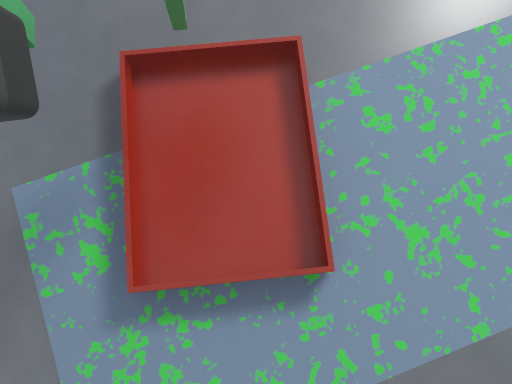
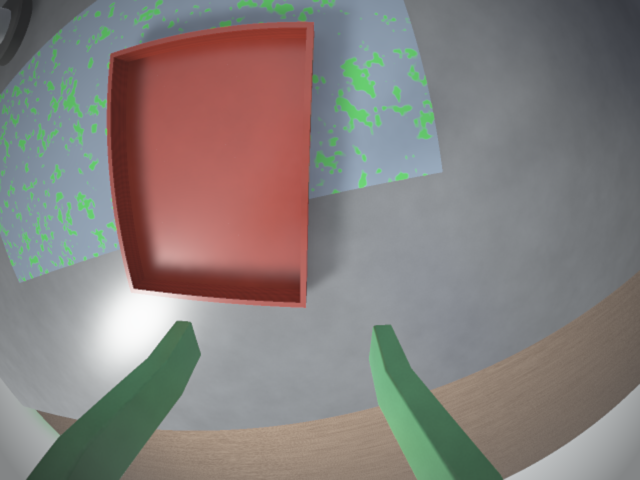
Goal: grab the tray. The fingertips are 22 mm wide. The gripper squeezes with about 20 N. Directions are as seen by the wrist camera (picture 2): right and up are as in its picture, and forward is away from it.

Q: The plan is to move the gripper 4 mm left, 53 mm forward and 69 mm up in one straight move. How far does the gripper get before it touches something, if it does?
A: All the way

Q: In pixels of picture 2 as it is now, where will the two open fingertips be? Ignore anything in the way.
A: (221, 210) and (351, 208)

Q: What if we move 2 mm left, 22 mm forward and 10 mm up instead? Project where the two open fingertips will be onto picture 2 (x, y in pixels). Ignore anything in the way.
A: (207, 310) and (360, 313)

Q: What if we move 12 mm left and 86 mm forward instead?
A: (226, 302) and (335, 304)
